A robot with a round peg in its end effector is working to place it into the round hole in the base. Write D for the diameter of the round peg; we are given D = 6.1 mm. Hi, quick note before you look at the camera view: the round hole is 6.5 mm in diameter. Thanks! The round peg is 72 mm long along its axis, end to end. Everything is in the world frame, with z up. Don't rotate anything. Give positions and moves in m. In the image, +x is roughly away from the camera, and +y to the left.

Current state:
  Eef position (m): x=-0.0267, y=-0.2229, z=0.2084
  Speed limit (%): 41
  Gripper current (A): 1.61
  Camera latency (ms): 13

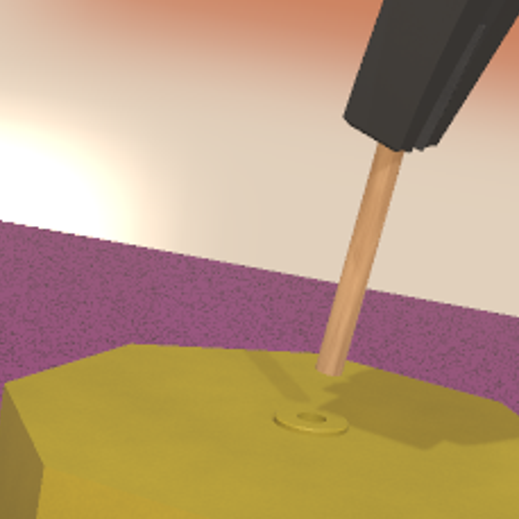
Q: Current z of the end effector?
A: 0.2084 m
